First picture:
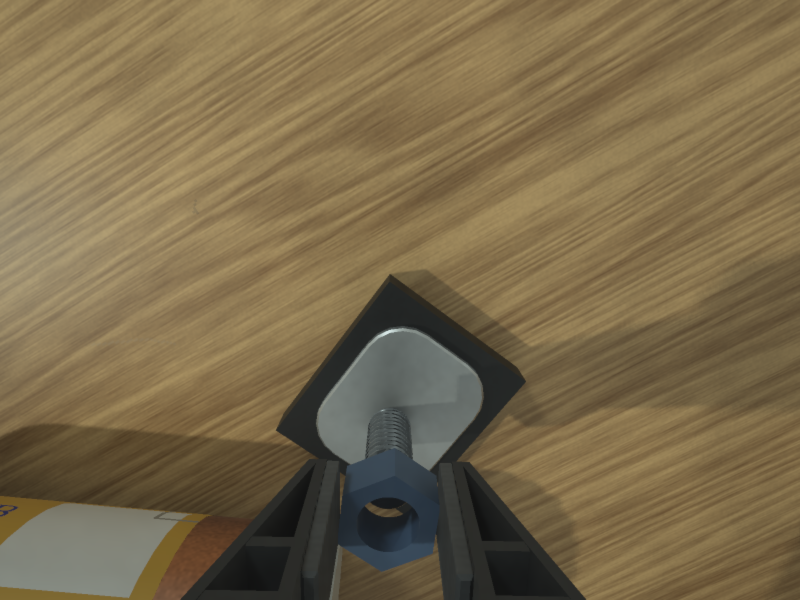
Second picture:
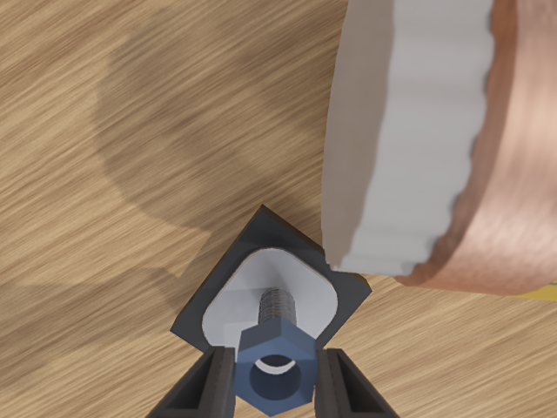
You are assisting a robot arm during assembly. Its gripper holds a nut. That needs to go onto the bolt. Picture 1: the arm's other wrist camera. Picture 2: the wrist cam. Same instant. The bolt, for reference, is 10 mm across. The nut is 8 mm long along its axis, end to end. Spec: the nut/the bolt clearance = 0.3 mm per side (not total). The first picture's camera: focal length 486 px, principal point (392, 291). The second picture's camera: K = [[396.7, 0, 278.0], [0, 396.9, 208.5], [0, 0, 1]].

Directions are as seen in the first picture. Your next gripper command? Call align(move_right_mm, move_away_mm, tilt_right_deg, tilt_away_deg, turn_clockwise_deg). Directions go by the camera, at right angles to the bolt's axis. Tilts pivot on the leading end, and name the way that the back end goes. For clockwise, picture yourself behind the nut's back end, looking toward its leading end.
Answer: align(-0.1, 0.1, 0, 0, 0)

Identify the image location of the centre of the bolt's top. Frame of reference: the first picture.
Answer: (388, 487)

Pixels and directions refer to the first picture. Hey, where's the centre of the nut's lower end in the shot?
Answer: (388, 492)

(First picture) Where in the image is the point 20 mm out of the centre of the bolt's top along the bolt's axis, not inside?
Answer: (386, 574)

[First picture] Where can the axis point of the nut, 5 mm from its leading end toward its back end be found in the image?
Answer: (388, 510)

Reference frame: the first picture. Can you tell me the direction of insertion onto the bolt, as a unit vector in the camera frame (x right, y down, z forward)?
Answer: [0.00, -0.23, 0.97]

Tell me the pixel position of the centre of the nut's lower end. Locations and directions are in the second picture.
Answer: (275, 352)

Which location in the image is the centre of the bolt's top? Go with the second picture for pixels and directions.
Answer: (276, 349)

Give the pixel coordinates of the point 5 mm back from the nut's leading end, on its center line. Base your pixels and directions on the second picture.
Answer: (275, 367)

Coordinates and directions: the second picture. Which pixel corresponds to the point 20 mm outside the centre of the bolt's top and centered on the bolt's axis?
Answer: (275, 415)

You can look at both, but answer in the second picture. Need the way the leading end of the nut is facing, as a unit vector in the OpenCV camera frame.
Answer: [0.00, -0.23, 0.97]

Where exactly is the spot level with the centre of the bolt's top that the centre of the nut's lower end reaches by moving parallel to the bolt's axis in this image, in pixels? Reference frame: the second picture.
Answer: (275, 349)

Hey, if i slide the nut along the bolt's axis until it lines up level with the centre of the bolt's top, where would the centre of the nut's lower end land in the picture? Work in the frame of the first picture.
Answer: (388, 487)

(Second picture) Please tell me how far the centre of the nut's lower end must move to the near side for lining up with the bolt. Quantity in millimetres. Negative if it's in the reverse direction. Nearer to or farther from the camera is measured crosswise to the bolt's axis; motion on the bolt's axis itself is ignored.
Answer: 0

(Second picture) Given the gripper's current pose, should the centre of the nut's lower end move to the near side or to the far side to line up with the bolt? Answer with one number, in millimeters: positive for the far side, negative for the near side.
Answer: 0
